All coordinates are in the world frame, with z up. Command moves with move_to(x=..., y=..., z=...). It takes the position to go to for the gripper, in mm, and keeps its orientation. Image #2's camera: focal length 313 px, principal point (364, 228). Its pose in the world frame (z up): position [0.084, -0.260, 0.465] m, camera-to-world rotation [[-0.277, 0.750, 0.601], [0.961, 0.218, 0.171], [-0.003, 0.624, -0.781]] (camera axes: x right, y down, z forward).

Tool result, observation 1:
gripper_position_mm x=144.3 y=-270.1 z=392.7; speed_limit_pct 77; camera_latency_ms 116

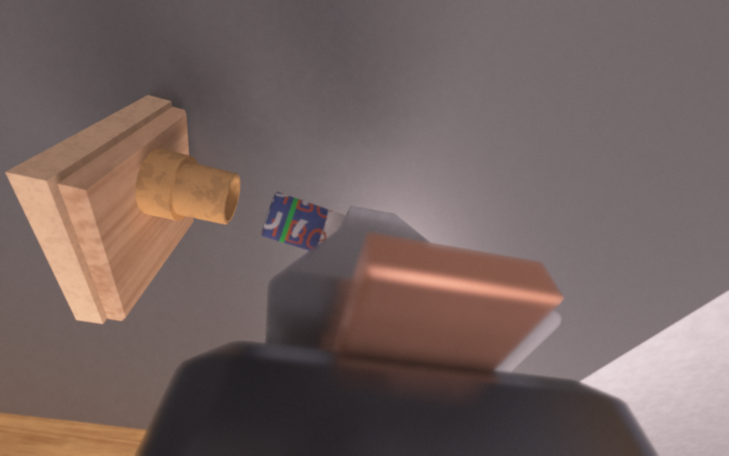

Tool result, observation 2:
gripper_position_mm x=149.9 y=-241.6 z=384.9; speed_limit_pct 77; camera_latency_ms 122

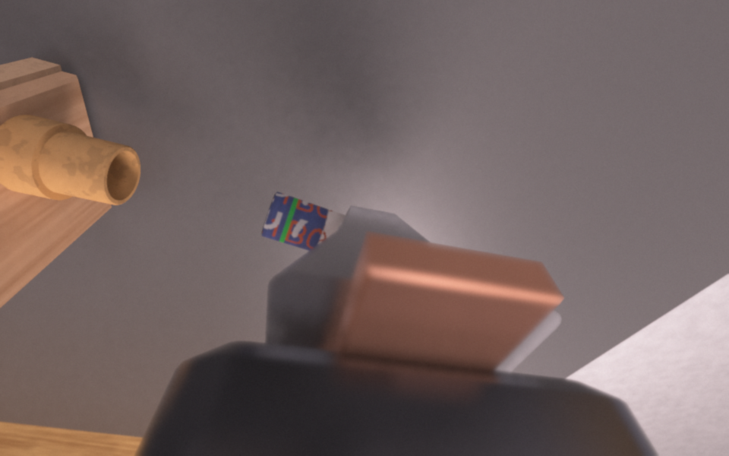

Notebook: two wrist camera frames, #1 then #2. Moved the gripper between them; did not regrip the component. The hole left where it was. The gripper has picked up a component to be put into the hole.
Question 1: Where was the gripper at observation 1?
x=144.3 y=-270.1 z=392.7
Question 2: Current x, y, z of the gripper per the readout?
x=149.9 y=-241.6 z=384.9
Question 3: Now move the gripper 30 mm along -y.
move_to(x=149.9, y=-271.6, z=384.9)
